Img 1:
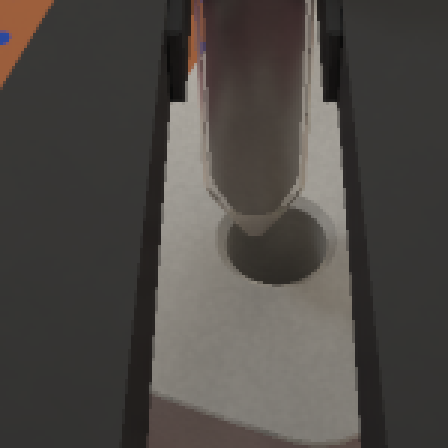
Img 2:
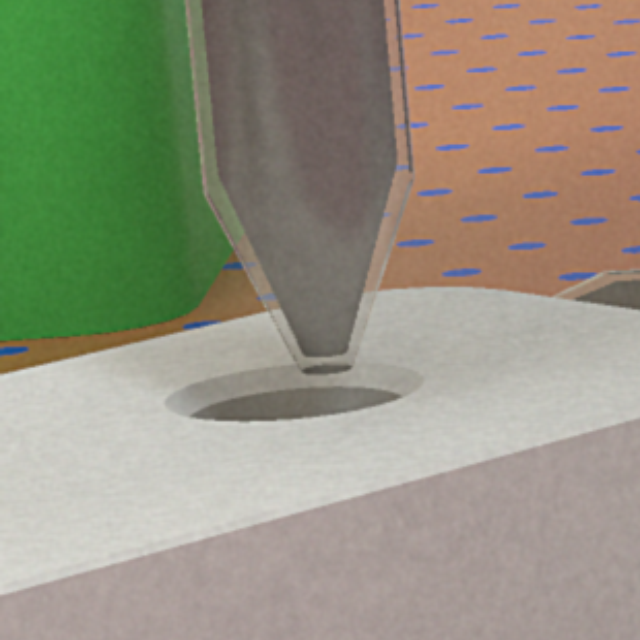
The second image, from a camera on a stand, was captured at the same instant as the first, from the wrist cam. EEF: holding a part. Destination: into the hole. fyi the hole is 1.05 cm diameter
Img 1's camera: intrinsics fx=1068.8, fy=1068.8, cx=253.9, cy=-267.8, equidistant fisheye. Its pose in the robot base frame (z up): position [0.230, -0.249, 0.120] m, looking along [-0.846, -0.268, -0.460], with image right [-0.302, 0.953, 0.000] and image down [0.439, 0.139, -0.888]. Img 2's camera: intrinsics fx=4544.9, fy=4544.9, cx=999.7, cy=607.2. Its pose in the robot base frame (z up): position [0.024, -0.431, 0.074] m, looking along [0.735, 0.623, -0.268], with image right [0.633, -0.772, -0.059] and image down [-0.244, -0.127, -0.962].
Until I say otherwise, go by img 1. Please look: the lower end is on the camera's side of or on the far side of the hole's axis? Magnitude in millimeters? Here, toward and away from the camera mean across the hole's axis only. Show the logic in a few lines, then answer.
Img 1: lower end at (254, 226), hole at (276, 238)
Img 2: lower end at (326, 369), hole at (294, 391)
Let g be the gap along the axis, d the offset away from img 1's camera, and s the offset to the right in img 1
s ≈ -2.3 mm
In img 1 it looks 1.2 mm out along the axis: 0.58 g + 0.81 d + 0.01 s = 1.2
In img 2 it looks 0.9 mm out along the axis: 0.98 g - 0.18 d + 0.11 s = 0.9
Solving: g = 1.3 mm, d = 0.6 mm
Final answer: 0.6 mm to the far side
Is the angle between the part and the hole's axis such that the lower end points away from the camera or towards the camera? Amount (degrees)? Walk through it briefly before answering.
If it were straight, the part would be seen about 36° from end-on
It's seen about 35° from end-on
Its top leans 36 - 35 = 1° towards the camera, so its lower end points away from the camera
Final answer: 1° away
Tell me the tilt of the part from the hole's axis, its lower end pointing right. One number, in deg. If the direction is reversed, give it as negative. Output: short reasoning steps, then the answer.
Lower end at (254, 226)
30 mm back along its center line: (254, 21)
If it were straight, that would be at (254, 17)
The difference has a component of 0.2 px left
At about 11.95 px/mm, that's 0.2 / 11.95 = 0.0 mm
Its top leans asin(0.0 / 30) = 0° that way
Final answer: 0
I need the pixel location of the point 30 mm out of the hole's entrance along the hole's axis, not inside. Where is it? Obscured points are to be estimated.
(281, 33)
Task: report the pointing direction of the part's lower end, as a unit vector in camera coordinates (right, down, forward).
[0.00, 0.88, 0.47]
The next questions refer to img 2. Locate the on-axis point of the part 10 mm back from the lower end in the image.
(307, 162)
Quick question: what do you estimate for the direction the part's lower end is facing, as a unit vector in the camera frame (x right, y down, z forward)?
[0.05, 0.97, 0.25]
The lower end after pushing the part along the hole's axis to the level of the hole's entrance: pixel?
(329, 395)
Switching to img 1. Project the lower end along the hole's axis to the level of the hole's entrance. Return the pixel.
(254, 233)
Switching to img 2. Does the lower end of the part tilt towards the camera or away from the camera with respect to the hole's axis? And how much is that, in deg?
1° towards
